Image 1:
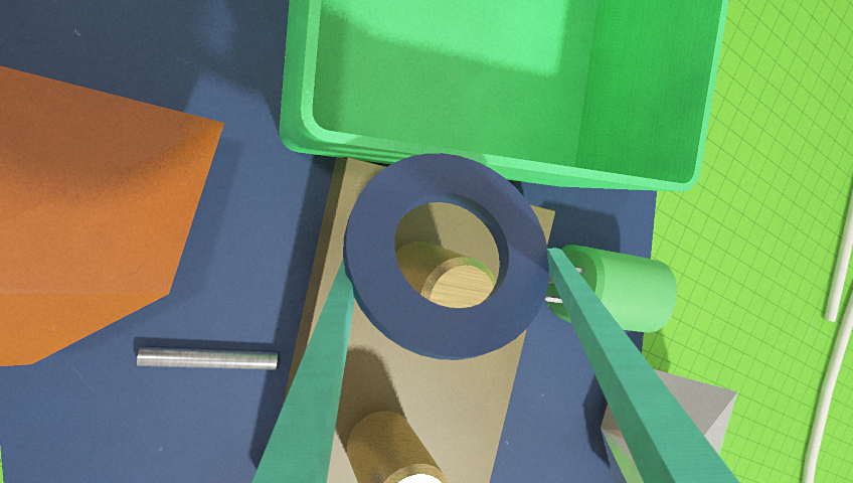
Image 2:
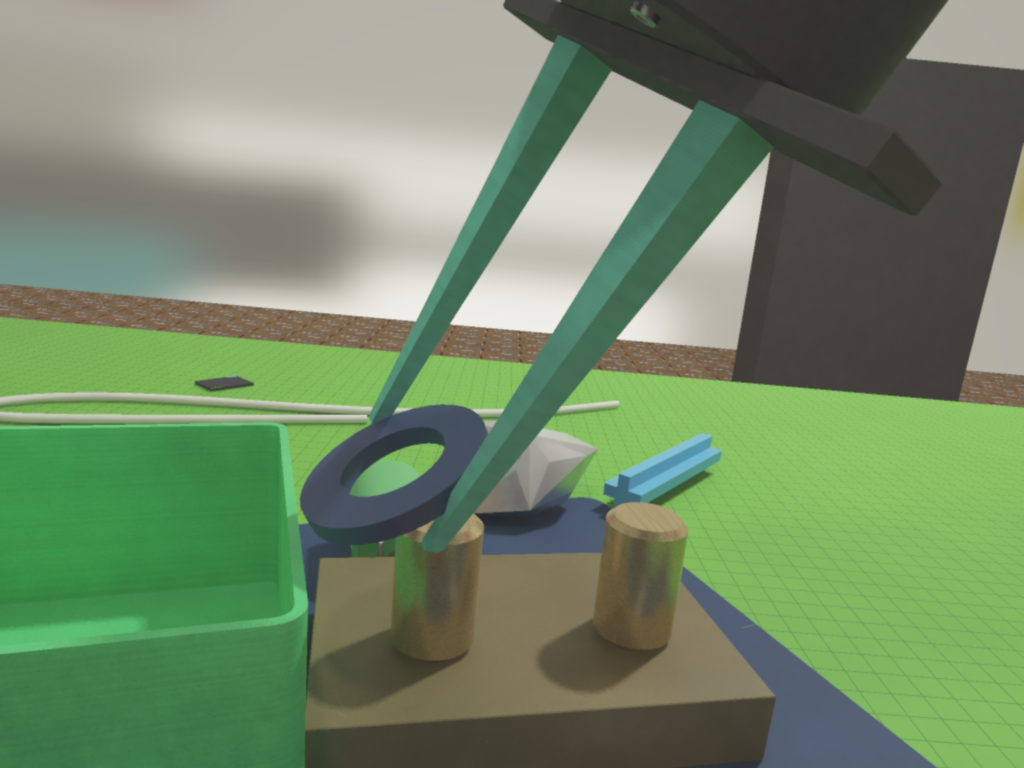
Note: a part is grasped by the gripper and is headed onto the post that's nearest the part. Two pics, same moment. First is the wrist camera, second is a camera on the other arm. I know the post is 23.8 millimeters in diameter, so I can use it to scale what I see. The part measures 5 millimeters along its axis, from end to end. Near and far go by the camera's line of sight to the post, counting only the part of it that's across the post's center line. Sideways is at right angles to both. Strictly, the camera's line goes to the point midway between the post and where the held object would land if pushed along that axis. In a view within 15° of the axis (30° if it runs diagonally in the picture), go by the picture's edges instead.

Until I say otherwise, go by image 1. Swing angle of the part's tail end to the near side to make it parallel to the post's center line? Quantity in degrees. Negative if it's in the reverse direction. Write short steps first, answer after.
Leading end at [445, 255]
10 mm back along its center line: [461, 240]
If it were straight, that would be at [464, 263]
The difference has a component of 10.3 px to the near side
At about 4.31 px/mm, that's 10.3 / 4.31 = 2.4 mm
Its tail end leans asin(2.4 / 10) = 14° that way, so its leading end points to the far side
Answer: -14

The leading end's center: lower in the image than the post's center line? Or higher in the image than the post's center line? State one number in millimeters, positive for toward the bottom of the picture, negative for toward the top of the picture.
-8.2

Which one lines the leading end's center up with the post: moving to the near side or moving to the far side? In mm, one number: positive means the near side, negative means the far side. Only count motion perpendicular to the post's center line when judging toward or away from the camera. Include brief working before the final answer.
Image 1: leading end at [445, 255], post at [463, 300]
Image 2: leading end at [401, 476], post at [440, 518]
Let g be the gap along the axis, d the offset away from image 1's camera, and s the offset downward in image 1
s ≈ -8.2 mm
In image 1 it looks -8.3 mm out along the axis: 0.48 g + 0.88 d + 0.05 s = -8.3
In image 2 it looks 9.1 mm out along the axis: 0.9 g + 0.42 d - 0.05 s = 9.1
Solving: g = 18.6 mm, d = -19.1 mm
Answer: -19.1

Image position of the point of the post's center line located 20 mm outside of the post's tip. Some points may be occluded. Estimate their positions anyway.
[498, 320]

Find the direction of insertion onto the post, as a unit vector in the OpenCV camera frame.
[-0.35, -0.13, 0.93]

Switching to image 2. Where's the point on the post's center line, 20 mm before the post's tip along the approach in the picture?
[445, 448]

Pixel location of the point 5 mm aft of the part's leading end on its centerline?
[392, 460]

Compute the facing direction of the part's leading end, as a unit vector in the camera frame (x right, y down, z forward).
[0.32, 0.84, 0.45]

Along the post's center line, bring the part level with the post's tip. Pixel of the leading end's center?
[397, 548]

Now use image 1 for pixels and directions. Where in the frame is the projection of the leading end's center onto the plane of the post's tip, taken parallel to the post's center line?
[418, 244]

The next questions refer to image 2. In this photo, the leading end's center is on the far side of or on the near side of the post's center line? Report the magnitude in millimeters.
18.0 mm to the near side

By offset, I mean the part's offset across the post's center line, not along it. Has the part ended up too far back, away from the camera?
No
